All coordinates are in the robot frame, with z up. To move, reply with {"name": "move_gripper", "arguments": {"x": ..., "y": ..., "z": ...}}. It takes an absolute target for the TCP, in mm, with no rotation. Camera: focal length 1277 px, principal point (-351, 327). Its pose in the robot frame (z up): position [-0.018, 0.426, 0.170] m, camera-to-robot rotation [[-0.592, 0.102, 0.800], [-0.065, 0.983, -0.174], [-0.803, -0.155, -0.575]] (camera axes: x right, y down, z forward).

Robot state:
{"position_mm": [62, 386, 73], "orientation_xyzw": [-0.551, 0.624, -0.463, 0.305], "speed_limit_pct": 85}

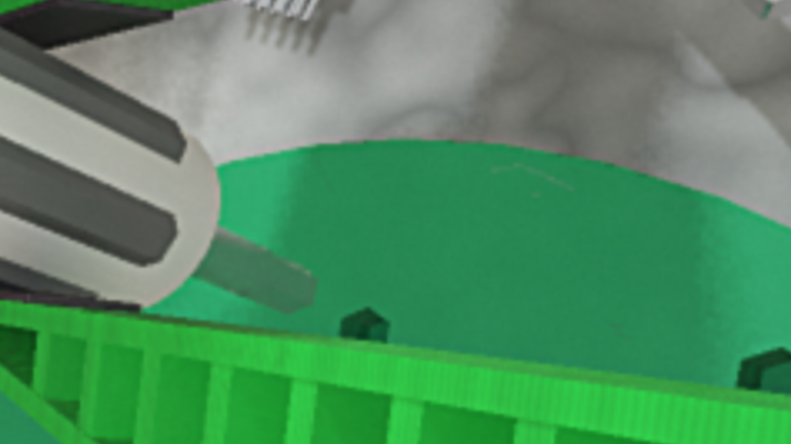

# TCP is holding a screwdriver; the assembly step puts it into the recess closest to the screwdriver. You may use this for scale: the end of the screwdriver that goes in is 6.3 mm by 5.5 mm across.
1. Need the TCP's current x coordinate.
62 mm
